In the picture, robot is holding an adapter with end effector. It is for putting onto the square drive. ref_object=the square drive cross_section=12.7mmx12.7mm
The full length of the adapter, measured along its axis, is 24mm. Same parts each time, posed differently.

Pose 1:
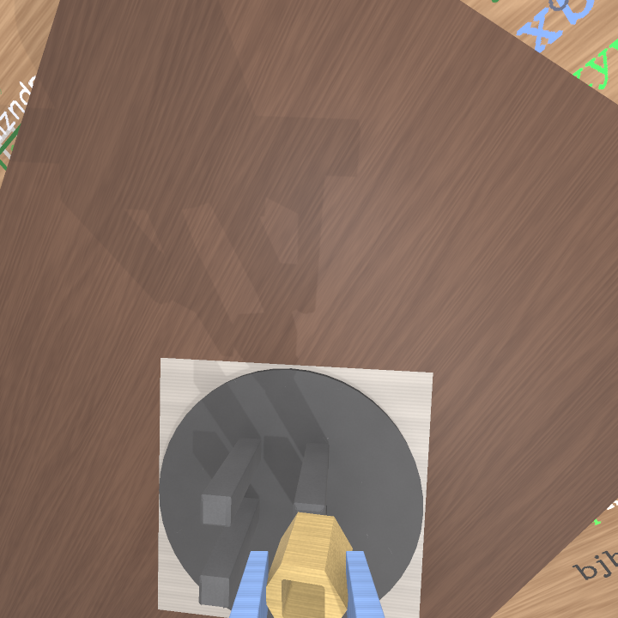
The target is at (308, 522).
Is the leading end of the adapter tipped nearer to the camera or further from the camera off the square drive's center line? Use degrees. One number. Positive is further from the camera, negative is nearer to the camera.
-4.2

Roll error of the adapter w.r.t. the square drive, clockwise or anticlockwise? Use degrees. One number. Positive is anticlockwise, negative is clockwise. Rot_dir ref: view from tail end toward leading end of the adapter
2.2

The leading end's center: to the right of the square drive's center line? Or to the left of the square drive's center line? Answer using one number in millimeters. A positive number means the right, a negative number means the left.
3.8

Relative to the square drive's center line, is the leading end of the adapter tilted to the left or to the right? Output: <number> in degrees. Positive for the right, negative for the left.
5.4

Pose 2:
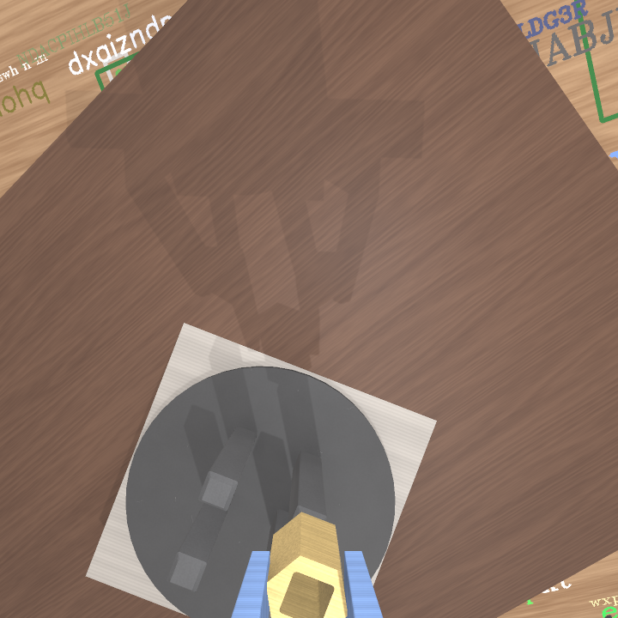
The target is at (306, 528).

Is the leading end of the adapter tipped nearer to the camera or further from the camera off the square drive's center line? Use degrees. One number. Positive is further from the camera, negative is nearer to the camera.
0.2

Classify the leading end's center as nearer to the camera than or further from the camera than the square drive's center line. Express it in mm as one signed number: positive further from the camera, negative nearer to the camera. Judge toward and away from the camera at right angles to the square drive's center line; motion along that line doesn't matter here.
0.1

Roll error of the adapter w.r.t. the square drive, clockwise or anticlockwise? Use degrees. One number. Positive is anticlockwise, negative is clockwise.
0.0

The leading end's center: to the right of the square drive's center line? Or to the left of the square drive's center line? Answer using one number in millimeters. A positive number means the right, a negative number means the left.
0.1

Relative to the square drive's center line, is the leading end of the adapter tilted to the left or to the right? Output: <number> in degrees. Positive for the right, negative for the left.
0.0

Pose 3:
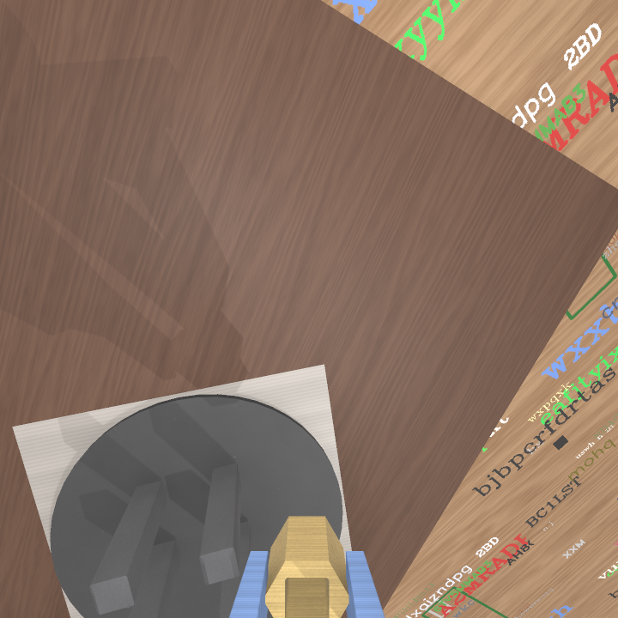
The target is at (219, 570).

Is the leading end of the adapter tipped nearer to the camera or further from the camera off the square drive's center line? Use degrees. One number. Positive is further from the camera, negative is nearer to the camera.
8.4

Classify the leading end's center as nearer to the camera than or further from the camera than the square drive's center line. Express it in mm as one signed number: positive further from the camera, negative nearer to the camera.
-8.7

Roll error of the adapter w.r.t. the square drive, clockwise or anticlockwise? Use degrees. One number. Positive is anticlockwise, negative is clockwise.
-9.3

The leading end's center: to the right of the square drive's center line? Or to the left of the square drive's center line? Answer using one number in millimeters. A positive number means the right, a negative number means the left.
31.9

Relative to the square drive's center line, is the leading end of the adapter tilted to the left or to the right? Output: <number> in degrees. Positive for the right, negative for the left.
9.3

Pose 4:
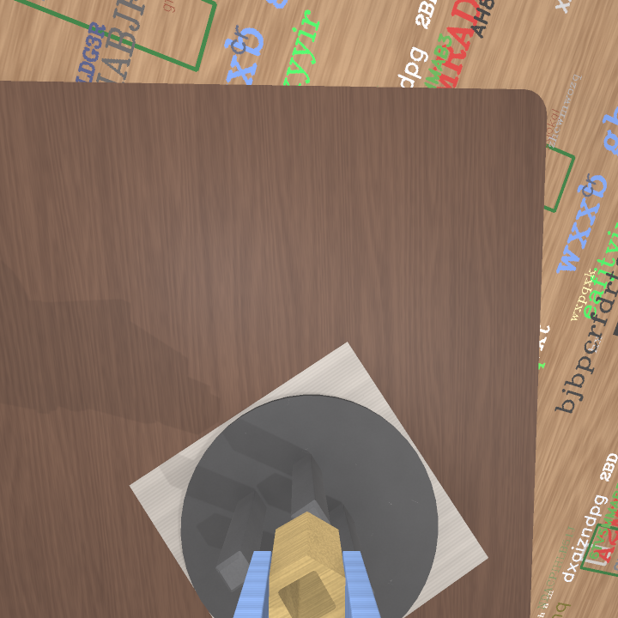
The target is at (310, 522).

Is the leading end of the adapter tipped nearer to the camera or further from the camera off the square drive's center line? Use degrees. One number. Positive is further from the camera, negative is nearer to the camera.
-2.4

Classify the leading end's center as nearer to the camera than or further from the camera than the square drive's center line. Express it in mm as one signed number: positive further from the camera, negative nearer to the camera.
-3.4

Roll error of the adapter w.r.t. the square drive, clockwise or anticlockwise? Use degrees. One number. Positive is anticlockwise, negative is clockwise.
-3.3

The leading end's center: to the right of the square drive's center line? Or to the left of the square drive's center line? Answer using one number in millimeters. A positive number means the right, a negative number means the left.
-2.0

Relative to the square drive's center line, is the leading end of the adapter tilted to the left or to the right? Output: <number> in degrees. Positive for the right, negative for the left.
1.7

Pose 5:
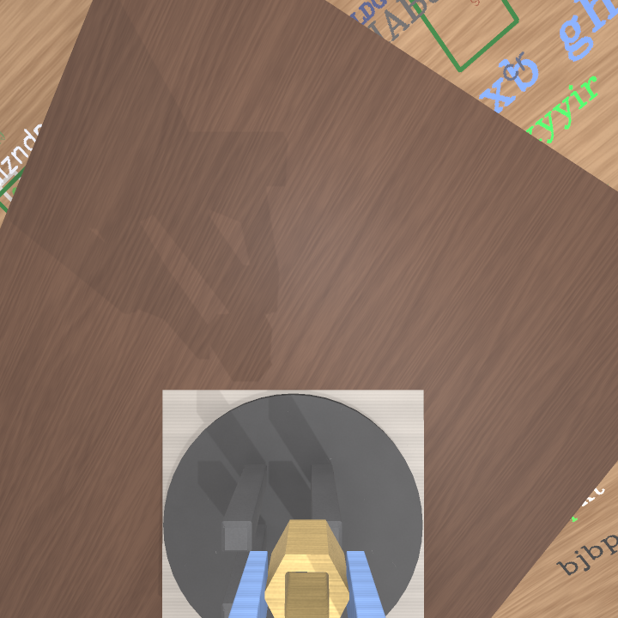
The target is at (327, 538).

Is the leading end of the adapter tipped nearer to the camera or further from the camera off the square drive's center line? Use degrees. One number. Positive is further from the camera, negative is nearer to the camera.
7.1

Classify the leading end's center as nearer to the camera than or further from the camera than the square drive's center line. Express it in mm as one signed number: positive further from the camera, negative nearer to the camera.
-7.7

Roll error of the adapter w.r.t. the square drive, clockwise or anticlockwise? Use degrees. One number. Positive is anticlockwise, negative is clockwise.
0.0

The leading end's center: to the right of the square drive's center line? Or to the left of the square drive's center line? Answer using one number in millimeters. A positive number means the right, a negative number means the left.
-7.7

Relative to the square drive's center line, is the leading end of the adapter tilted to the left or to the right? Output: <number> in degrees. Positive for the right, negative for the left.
0.5
